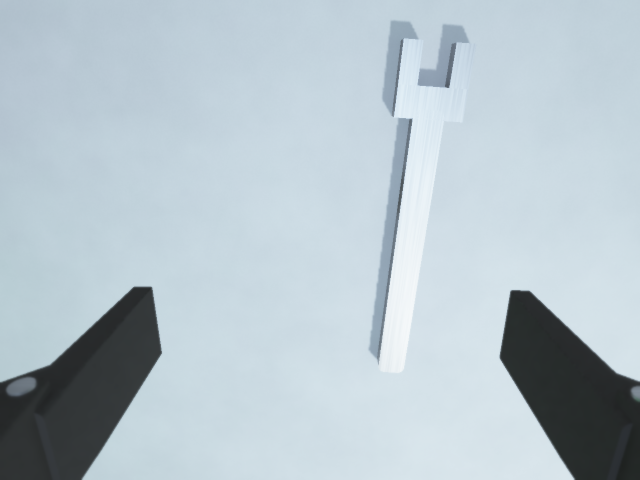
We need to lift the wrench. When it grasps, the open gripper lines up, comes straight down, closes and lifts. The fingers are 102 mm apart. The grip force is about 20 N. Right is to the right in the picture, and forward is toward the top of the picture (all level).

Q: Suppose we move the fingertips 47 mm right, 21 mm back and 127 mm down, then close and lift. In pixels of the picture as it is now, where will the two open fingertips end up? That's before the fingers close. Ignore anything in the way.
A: [323, 239] and [499, 241]

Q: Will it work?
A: Yes
